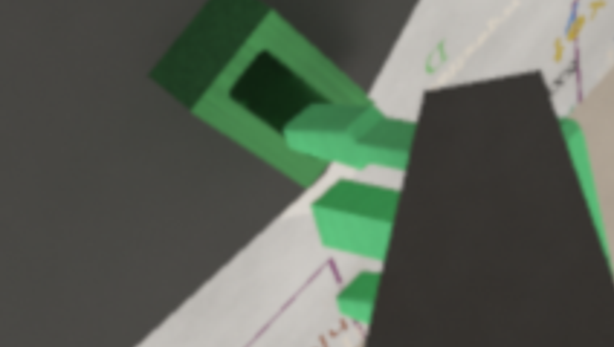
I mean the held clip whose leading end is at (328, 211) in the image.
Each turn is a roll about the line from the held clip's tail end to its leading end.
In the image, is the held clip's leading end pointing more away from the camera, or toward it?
Away
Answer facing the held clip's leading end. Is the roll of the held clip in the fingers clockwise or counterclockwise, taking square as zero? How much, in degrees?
2.7 degrees clockwise
